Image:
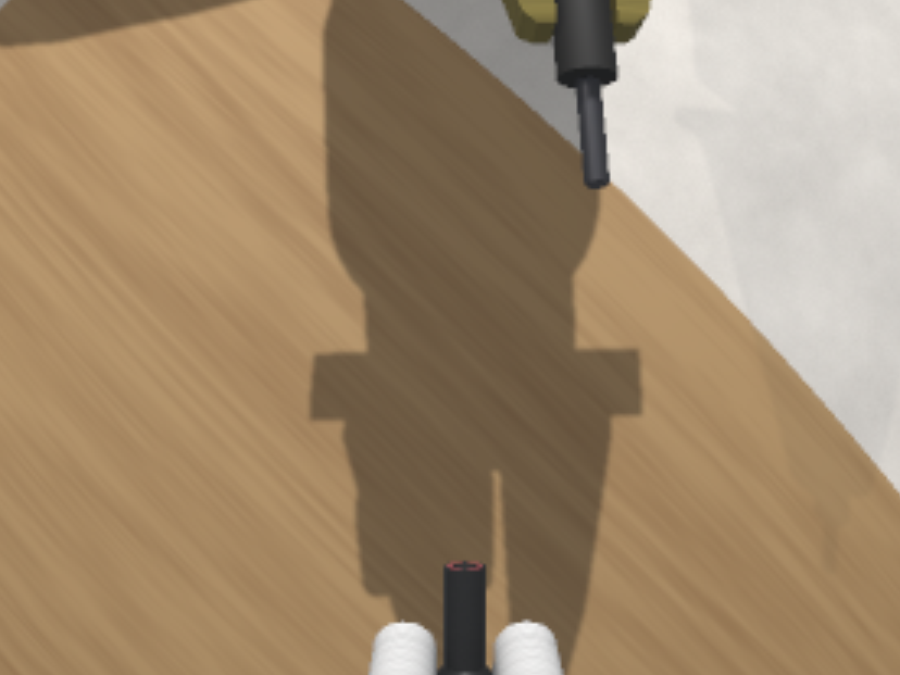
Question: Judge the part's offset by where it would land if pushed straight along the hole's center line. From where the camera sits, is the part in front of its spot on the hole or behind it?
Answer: in front
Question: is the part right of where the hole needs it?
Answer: yes
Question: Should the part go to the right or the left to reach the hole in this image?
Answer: The left
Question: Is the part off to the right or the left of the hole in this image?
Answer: The right
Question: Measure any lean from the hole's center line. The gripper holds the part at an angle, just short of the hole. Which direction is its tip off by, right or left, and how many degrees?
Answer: Right, 3 degrees
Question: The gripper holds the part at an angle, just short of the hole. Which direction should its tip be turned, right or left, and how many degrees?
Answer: Left, 3 degrees
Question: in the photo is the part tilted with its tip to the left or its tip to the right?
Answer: right
